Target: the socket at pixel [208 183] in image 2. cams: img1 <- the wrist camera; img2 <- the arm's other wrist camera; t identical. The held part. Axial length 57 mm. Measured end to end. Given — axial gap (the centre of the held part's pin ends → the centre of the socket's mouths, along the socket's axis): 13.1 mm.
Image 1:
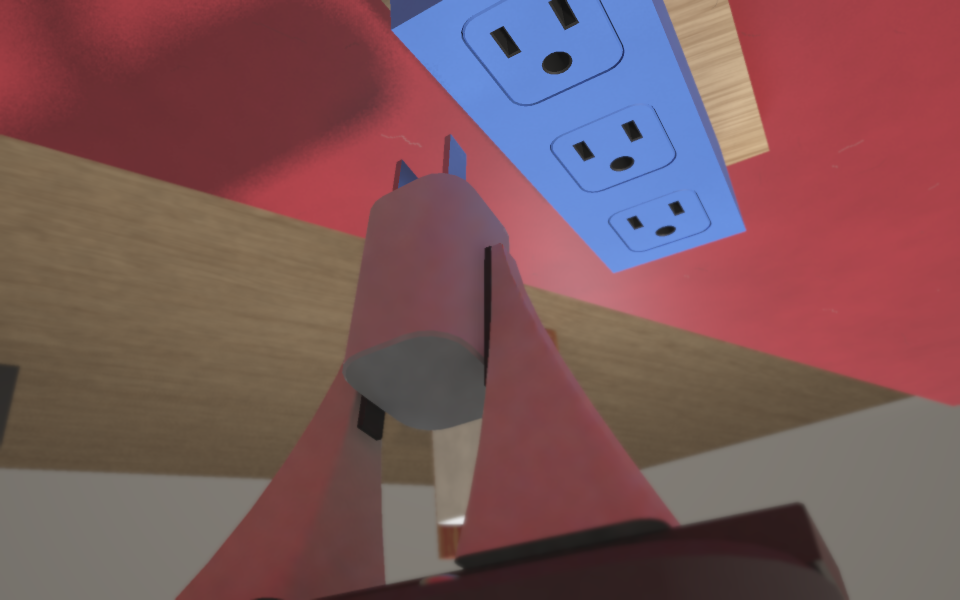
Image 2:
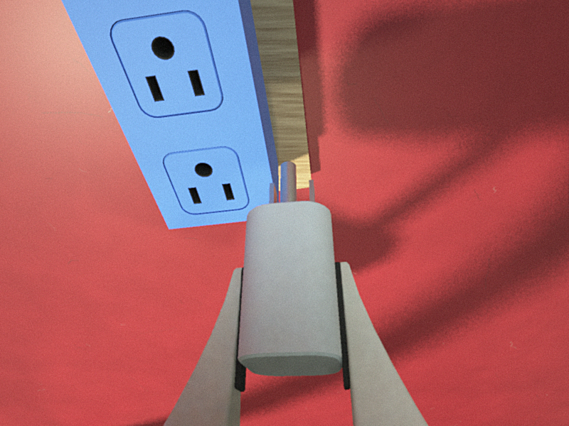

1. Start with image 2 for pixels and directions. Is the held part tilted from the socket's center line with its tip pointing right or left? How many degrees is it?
1 deg left

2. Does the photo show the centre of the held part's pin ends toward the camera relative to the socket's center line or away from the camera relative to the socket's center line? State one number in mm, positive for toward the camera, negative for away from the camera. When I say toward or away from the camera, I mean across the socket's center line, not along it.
16.0

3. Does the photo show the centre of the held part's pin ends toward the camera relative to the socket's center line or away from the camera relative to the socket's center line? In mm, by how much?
16.0 mm toward

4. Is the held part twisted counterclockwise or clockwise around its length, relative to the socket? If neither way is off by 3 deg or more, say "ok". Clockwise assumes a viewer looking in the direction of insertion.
ok

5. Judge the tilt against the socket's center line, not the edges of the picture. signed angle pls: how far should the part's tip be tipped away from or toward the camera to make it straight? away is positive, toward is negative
+16°

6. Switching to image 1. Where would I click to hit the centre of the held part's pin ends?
(444, 173)

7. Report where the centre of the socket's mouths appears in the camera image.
(545, 45)

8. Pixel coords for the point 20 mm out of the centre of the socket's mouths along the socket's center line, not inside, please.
(559, 122)

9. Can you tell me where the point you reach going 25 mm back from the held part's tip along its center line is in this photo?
(439, 252)

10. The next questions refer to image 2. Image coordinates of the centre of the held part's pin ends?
(290, 176)

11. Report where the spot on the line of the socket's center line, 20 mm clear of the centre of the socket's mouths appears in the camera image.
(200, 220)

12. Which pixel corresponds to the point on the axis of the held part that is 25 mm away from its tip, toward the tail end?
(291, 247)

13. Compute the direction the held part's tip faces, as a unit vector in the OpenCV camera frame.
[0.00, -0.85, 0.53]

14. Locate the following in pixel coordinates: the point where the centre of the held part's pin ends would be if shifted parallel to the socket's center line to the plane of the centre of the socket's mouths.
(289, 153)

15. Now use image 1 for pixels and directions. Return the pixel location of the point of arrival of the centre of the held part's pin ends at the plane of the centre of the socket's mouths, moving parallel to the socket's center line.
(440, 127)

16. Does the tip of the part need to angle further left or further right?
Further left

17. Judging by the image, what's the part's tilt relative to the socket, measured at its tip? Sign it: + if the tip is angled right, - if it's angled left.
4°
